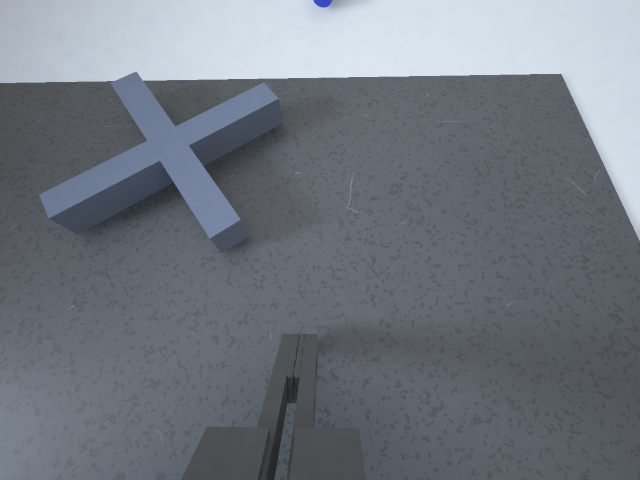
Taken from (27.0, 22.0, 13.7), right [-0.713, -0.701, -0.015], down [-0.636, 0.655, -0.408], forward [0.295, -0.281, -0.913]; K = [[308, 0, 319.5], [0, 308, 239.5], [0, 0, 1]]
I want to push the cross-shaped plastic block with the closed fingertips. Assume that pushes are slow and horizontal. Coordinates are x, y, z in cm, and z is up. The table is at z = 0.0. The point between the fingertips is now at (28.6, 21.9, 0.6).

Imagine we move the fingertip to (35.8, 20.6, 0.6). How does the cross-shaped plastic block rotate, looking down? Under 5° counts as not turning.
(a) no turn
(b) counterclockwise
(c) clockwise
a
